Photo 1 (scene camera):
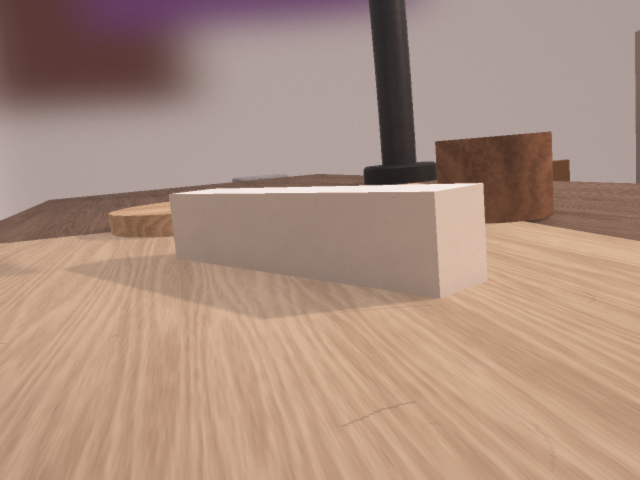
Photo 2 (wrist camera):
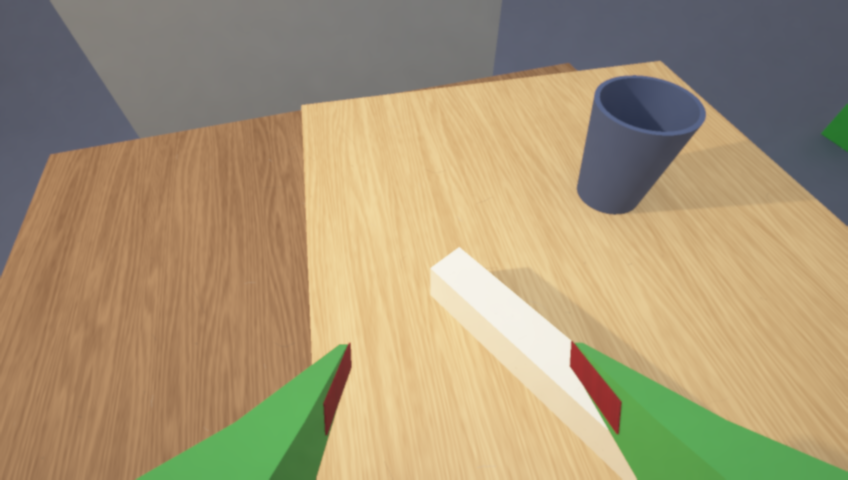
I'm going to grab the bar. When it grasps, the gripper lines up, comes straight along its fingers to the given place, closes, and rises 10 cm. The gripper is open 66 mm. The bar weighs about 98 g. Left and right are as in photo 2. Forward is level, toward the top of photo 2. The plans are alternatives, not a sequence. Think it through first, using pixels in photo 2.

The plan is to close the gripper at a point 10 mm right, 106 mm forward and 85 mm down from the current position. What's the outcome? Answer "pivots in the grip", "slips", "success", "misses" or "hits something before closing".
Open fingertips: (405, 250) and (512, 249)
Their height above the table: 30 mm
Way in: clear.
The fingers overlap it by 5 mm from their tips.
They meet a corner or a slope.
That's too steep for friction to hold.
Answer: slips

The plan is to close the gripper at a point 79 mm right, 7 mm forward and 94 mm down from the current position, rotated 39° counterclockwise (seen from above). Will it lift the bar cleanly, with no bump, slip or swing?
Open fingertips: (568, 469) and (649, 378)
Their height above the table: 21 mm
Way in: clear.
The fingers overlap it by 20 mm from their tips.
Width at the pads: 23 mm
Once gripped, the pads press on it head-on.
Weight: about 98 g
Center of mass: (538, 355)
The pads can hold that.
Answer: Yes.

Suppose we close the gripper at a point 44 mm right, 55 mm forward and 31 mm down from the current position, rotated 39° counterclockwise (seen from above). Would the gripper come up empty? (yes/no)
Open fingertips: (496, 307) and (594, 229)
Their height above the table: 84 mm
Way in: clear.
Between the pads: nothing. They close 66 mm to the side of it.
Answer: yes

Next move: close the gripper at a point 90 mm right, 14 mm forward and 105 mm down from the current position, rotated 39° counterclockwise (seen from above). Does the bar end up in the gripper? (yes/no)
Open fingertips: (582, 457) and (657, 373)
Their height above the table: 10 mm
Way in: clear.
The fingers overlap it by 34 mm from their tips.
Width at the pads: 26 mm
Once gripped, the pads press on it head-on.
Weight: about 98 g
Center of mass: (538, 355)
The pads can hold that.
Answer: yes

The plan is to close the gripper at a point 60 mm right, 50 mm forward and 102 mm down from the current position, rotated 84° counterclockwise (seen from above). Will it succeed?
Open fingertips: (555, 404) and (545, 295)
Their height above the table: 13 mm
Way in: a finger hits the bar at (617, 399).
Answer: No

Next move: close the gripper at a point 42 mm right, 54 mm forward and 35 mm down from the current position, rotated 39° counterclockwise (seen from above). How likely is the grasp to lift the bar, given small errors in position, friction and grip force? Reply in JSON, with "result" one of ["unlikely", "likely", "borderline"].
Open fingertips: (491, 314) and (589, 236)
Their height above the table: 80 mm
Way in: clear.
Between the pads: nothing. They close 61 mm to the side of it.
Answer: {"result": "unlikely"}
